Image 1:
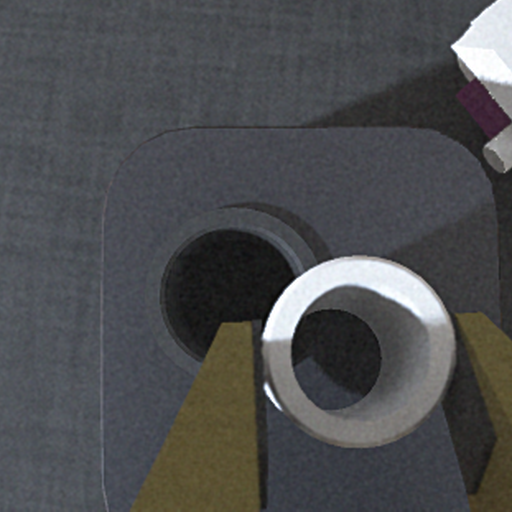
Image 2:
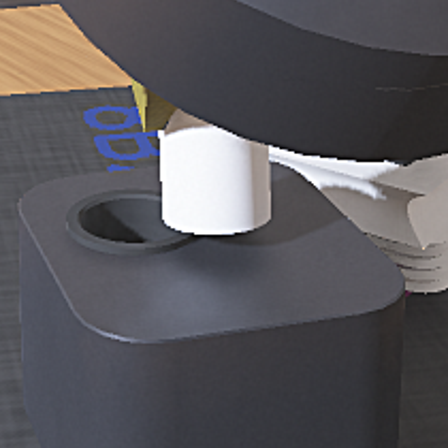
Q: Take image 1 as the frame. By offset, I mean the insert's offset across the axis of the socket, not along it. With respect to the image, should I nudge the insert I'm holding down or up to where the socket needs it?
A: up
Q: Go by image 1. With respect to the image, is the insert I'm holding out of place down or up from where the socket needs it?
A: down
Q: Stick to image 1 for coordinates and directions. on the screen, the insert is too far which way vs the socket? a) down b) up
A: a
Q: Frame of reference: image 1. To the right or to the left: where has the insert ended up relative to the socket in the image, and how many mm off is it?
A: To the right, 12 mm
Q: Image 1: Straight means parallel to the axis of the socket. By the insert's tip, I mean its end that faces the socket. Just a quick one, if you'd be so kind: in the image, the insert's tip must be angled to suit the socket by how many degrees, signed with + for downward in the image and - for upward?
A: -7.0°
